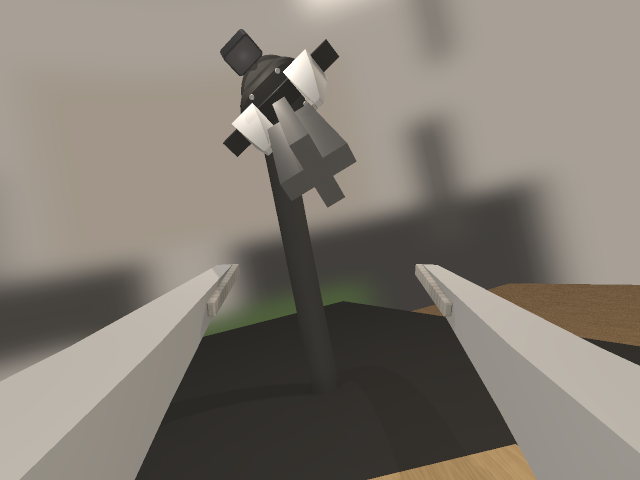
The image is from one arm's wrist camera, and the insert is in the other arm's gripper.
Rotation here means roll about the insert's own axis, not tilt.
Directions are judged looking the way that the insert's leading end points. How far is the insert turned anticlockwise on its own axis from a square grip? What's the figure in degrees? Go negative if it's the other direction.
12
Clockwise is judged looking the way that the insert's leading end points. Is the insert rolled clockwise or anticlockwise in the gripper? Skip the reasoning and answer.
Anticlockwise
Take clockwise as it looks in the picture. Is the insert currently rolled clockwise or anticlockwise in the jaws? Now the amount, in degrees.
12° clockwise
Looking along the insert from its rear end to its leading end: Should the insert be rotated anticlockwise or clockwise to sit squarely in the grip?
Clockwise
